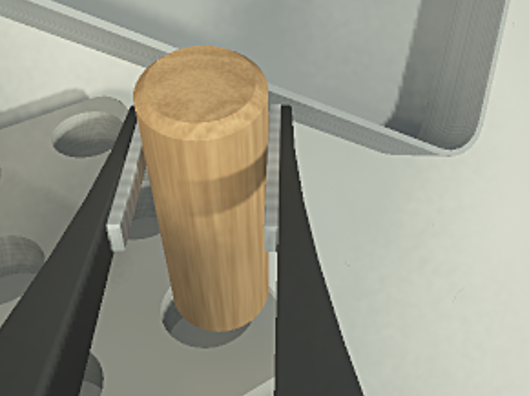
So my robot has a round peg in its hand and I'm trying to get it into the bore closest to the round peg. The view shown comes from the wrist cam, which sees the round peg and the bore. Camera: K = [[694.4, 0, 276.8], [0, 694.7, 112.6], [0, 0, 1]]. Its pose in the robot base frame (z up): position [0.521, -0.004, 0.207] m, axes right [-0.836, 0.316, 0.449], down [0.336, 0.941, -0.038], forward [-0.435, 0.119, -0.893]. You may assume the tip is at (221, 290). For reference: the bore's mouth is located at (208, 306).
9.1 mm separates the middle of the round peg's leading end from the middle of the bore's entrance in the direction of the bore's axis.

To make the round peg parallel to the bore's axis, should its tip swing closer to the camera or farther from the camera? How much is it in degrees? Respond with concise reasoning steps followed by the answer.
Tip at (221, 290)
50 mm back along its center line: (207, 154)
If it were straight, that would be at (209, 128)
The difference has a component of 23.7 px closer to the camera
At about 3.37 px/mm, that's 23.7 / 3.37 = 7.0 mm
Its rear end leans asin(7.0 / 50) = 8° that way, so its tip points farther from the camera
So: closer, 8 degrees
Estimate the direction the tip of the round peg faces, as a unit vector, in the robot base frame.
[-0.08, 0.74, -0.67]
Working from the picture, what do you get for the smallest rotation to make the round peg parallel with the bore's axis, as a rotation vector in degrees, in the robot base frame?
[7, -3, -4]
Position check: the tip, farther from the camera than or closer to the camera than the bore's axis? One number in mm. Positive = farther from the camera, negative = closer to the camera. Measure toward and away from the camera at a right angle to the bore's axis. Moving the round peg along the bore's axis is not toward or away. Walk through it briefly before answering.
Tip at (221, 290), bore at (208, 306)
Gap along the axis ≈ 9.1 mm
Pushed straight in, it lands at (223, 314)
Its miss has a component of 9.0 px closer to the camera
Scale that way ≈ 3.36 px/mm
Offset = 9.0 / 3.36 = 2.7 mm
So: -2.7
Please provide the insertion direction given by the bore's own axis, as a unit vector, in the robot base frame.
[0.00, 0.81, -0.58]
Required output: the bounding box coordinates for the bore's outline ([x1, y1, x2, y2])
[160, 269, 255, 348]
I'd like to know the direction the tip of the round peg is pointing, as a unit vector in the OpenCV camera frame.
[-0.01, 0.69, 0.72]
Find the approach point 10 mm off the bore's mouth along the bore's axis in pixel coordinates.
(205, 280)
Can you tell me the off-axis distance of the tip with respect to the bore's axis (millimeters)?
4.4 mm
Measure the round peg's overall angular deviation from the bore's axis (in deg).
8 degrees
